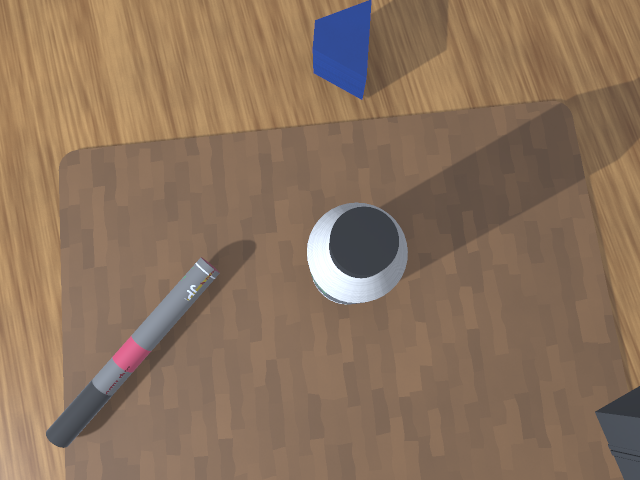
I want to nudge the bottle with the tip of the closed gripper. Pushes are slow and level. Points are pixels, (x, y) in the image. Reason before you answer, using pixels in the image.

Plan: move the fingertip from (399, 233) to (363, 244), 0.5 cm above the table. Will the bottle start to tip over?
Center of mass: (352, 259)
The push is 0.5 cm up, and the edge of the base is 2.4 cm past the center of mass.
Tipping takes table friction over about 4.8, and most tables have less.
Answer: No.
